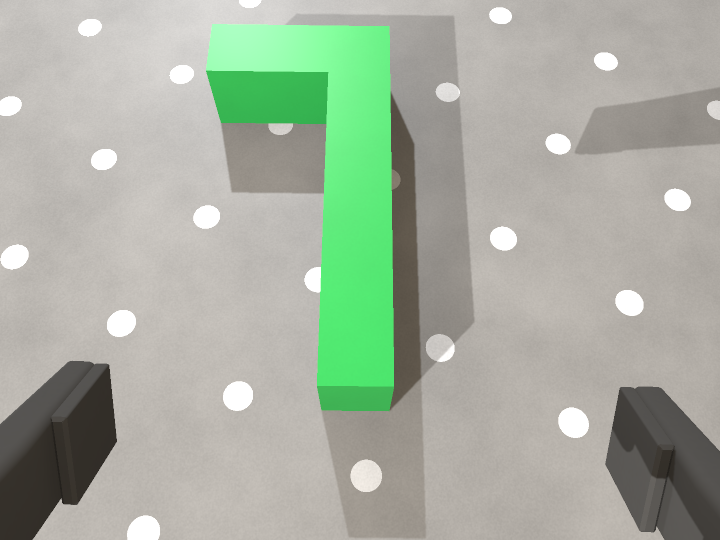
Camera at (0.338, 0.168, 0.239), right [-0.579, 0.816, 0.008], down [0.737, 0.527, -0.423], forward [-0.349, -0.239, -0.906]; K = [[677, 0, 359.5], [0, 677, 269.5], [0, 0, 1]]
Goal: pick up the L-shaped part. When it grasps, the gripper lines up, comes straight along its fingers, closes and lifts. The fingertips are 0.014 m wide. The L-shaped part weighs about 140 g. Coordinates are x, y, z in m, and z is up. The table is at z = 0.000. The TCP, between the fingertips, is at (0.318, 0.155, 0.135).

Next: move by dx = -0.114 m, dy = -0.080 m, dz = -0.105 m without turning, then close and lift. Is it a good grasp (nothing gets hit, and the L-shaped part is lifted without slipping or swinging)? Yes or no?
Yes

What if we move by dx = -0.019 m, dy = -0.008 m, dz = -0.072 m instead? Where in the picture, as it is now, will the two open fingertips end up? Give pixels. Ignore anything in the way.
(229, 394) and (521, 407)

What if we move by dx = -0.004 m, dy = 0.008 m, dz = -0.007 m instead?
(180, 418) and (650, 439)

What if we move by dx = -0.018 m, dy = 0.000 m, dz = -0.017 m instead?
(211, 349) and (622, 367)

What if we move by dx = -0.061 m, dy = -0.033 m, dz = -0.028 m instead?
(230, 143) and (557, 157)
